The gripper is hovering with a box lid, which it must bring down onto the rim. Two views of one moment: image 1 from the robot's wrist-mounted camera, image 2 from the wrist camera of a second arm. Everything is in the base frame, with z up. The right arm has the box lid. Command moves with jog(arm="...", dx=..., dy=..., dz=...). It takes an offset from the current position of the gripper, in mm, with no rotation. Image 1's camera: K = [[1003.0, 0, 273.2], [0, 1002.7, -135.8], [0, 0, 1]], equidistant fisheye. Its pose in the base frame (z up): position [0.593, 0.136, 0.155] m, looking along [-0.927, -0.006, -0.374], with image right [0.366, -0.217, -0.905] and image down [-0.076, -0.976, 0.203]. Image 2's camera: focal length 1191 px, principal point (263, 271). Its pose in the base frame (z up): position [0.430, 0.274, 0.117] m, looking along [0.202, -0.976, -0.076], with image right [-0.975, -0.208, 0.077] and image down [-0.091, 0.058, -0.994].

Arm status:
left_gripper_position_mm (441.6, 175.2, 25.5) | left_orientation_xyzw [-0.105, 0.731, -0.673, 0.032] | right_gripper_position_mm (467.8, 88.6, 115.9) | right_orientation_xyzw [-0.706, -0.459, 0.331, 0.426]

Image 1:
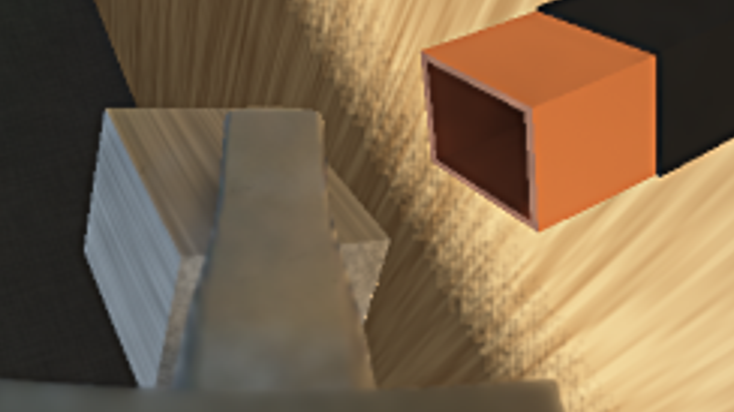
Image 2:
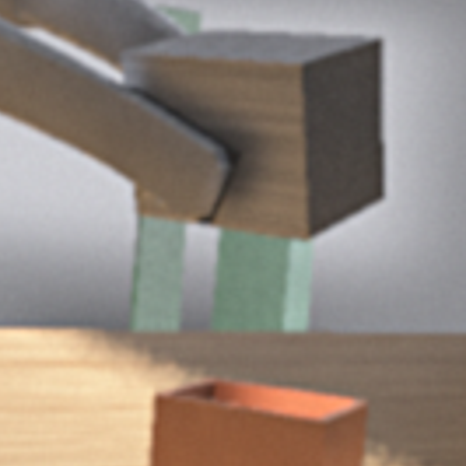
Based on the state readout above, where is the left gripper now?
(441.6, 175.2, 25.5)
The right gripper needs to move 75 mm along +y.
jog(arm="right", dx=0.0, dy=75.0, dz=0.0)
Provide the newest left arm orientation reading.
[-0.105, 0.731, -0.673, 0.032]
